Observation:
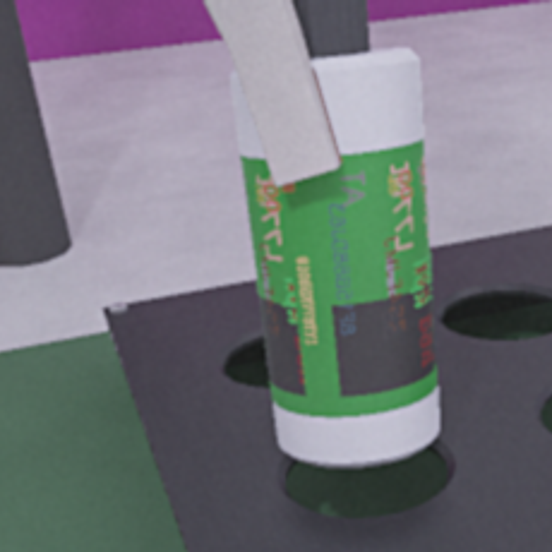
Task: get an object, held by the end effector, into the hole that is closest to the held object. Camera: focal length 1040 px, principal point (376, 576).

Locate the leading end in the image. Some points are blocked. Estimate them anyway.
(359, 438)
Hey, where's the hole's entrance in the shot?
(366, 467)
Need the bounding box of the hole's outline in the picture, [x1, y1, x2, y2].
[285, 426, 448, 513]
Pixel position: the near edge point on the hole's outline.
(369, 512)
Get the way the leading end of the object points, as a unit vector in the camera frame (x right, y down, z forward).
[0.08, 0.87, 0.48]
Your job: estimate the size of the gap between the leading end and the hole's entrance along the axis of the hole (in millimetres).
8.8 mm
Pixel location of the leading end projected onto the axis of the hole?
(363, 438)
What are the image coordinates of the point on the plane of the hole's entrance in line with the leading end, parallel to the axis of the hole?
(361, 467)
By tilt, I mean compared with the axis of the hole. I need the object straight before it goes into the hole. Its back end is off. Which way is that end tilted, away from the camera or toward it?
Away from the camera.
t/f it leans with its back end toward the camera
false
